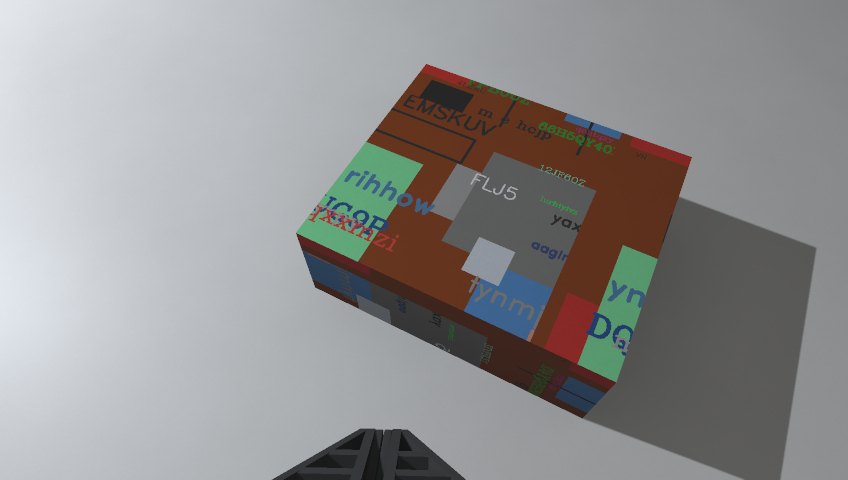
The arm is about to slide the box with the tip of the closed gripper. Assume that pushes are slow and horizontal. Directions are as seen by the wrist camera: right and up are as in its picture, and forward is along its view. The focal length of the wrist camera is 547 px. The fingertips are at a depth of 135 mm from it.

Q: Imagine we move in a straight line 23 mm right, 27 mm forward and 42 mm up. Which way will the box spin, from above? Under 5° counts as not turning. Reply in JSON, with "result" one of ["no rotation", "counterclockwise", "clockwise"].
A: {"result": "no rotation"}

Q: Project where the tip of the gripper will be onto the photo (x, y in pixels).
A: (469, 272)

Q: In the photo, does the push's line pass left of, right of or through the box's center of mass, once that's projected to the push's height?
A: Through it

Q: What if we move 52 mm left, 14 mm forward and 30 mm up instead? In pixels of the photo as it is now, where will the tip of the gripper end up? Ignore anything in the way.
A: (196, 317)

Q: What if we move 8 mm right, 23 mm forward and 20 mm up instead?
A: (417, 350)
